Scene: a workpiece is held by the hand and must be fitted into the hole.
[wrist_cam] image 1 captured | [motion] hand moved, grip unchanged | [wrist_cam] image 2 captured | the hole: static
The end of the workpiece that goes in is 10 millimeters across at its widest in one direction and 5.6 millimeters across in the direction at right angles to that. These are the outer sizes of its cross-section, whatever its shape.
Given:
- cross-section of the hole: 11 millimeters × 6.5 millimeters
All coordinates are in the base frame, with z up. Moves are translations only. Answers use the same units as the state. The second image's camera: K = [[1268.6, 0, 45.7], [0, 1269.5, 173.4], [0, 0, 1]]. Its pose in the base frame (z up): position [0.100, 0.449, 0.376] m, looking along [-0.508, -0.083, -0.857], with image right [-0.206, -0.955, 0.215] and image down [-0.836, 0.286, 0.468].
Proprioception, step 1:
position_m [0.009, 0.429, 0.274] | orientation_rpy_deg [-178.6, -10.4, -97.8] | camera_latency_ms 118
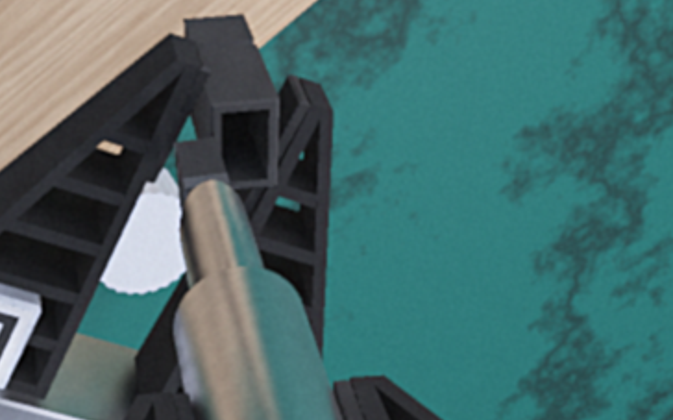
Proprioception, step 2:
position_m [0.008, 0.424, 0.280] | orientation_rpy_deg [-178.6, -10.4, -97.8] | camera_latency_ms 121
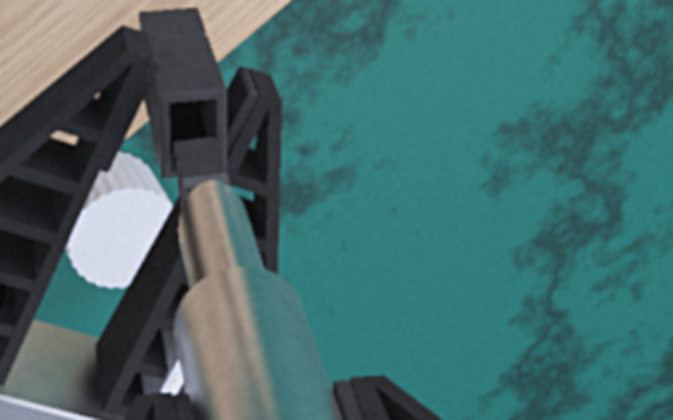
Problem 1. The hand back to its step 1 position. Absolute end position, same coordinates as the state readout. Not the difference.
[0.009, 0.429, 0.274]
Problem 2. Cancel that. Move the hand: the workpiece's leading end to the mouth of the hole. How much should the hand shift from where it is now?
[0.002, -0.002, -0.005]
